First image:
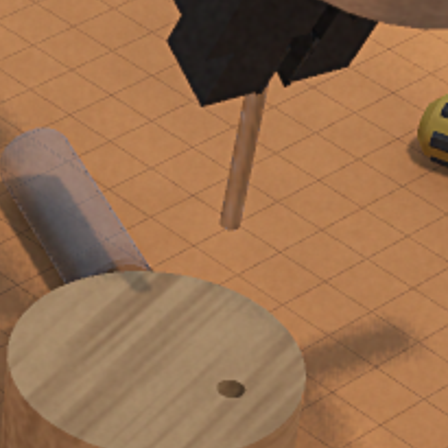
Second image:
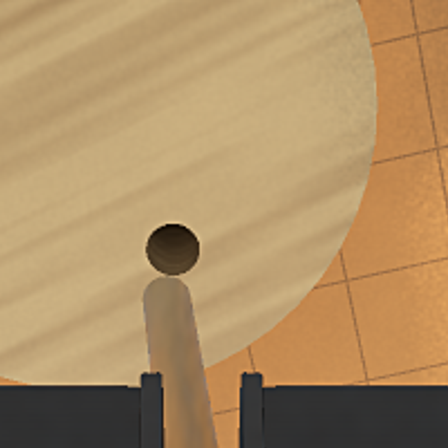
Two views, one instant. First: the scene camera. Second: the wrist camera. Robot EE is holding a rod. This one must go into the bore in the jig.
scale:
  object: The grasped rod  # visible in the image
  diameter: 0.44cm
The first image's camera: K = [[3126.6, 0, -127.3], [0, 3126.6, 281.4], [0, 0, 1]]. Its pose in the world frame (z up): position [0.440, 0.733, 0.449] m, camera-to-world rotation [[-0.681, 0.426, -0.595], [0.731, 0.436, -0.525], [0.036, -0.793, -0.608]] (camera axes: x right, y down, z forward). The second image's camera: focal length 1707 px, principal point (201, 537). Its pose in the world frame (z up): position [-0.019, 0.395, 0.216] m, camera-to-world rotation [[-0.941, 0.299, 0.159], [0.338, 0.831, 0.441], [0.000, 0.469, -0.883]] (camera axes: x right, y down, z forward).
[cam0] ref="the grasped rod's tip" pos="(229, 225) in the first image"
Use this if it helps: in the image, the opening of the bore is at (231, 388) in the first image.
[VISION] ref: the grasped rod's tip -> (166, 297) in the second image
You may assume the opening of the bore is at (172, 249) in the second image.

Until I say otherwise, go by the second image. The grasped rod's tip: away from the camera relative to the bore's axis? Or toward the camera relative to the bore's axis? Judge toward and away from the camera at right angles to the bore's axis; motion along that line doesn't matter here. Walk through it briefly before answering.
The second image: tip at (166, 297), bore at (172, 249)
The first image: tip at (229, 225), bore at (231, 388)
Let g be the gap along the axis, d the offset away from the second image's camera, and s the offset to the right in the second image
s ≈ -0.4 mm
In the second image it looks 4.3 mm out along the axis: 0.32 g + 0.95 d = 4.3
In the first image it looks 33.2 mm out along the axis: 0.78 g - 0.52 d + 0.35 s = 33.2
Solving: g = 37.4 mm, d = -8.1 mm
So: toward

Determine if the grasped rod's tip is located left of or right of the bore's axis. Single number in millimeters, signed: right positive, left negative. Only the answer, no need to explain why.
-0.4

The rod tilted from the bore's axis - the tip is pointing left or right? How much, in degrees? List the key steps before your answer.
Tip at (166, 297)
30 mm back along its center line: (186, 434)
If it were straight, that would be at (159, 434)
The difference has a component of 27.1 px right
At about 13.28 px/mm, that's 27.1 / 13.28 = 2.0 mm
Its back end leans asin(2.0 / 30) = 4° that way, so its tip points left
So: 4° left
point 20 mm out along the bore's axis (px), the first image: (241, 314)
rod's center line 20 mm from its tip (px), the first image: (245, 144)
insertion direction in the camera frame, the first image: [-0.04, 0.79, 0.61]
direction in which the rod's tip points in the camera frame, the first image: [-0.10, 0.81, 0.58]
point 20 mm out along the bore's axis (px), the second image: (169, 312)
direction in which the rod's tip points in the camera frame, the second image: [-0.07, -0.47, 0.88]
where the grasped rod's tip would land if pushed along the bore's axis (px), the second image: (172, 180)
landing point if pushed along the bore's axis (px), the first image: (211, 367)
